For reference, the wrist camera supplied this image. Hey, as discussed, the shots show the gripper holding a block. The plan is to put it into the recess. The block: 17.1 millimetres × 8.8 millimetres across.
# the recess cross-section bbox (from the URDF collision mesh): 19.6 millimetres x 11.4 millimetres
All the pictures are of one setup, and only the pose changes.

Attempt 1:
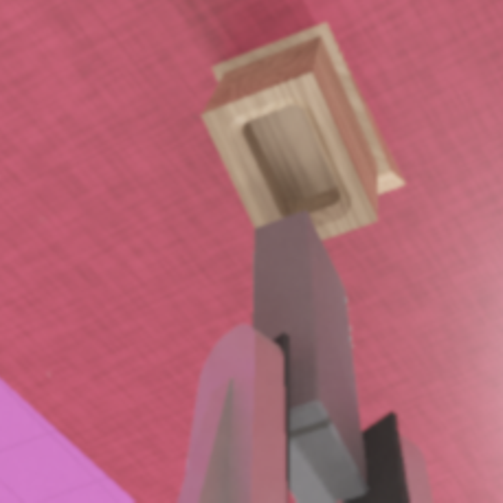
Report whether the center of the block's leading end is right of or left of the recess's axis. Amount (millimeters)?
right, 4.5 mm
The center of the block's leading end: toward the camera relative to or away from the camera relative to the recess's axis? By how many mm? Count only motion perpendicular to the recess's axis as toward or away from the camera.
away, 7.1 mm
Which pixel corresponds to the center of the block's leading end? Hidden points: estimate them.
x=300, y=258

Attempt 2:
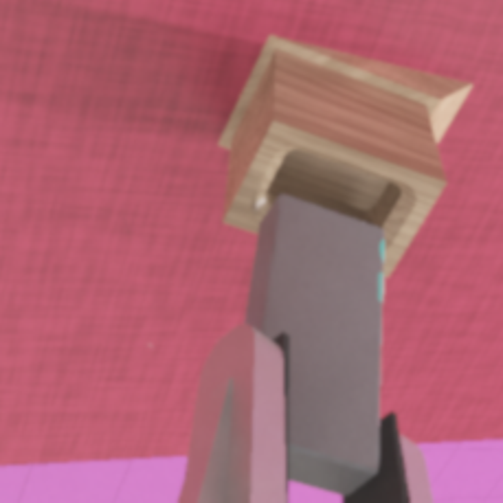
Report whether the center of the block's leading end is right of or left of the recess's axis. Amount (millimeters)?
left, 2.0 mm
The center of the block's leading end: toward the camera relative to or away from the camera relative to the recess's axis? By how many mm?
away, 1.1 mm
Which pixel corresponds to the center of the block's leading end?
x=321, y=225
